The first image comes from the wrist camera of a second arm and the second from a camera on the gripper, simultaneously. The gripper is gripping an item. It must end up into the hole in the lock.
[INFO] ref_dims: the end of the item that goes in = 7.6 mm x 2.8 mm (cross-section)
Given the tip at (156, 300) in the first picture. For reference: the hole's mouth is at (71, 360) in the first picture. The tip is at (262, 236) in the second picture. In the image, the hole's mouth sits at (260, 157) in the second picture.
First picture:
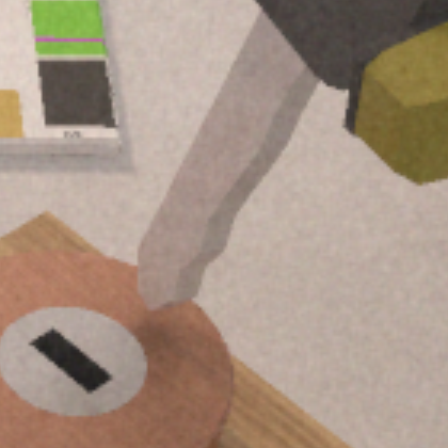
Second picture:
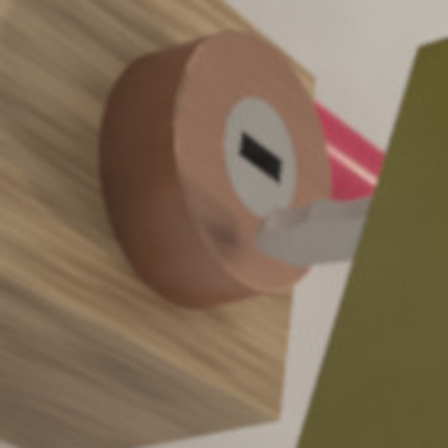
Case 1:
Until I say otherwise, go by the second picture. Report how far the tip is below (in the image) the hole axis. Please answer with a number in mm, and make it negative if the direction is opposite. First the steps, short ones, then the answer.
Tip at (262, 236), hole at (260, 157)
Gap along the axis ≈ 1.9 mm
Pushed straight in, it lands at (248, 240)
Its miss has a component of 76.9 px down in the image
Scale that way ≈ 9.26 px/mm
Offset = 76.9 / 9.26 = 8.3 mm
So: 8.3
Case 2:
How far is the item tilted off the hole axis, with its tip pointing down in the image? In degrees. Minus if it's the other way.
-5
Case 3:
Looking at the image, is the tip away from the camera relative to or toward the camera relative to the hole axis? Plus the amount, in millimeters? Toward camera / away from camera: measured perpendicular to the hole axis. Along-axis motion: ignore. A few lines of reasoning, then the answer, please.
The second picture: tip at (262, 236), hole at (260, 157)
The first picture: tip at (156, 300), hole at (71, 360)
Let g be the gap along the axis, d the offset away from the second picture's camera, and s the offset downward in the second picture
s ≈ 8.3 mm
In the second picture it looks -1.7 mm out along the axis: 0.84 g + 0.54 d - 0.02 s = -1.7
In the first picture it looks 6.3 mm across the axis (right is positive): -1.0 d + 0.07 s = 6.3
Solving: g = 1.9 mm, d = -5.7 mm
So: Toward, 5.7 mm
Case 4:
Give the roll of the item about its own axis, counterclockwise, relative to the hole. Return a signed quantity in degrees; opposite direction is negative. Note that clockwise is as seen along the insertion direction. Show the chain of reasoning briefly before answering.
Across its tip, its midline runs from (257, 247) to (267, 226)
Matched to the hole, that would run from (259, 249) to (265, 224)
So it's rolled about 17° clockwise
So: -17
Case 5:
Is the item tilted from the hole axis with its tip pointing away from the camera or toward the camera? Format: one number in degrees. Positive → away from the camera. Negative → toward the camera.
10
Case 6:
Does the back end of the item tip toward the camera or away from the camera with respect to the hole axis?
Toward
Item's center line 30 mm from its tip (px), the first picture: (299, 38)
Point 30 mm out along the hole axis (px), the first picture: (132, 104)
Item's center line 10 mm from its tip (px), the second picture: (334, 227)
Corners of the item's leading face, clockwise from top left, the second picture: (262, 219), (273, 233), (263, 253), (251, 240)
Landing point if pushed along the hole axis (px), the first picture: (153, 314)
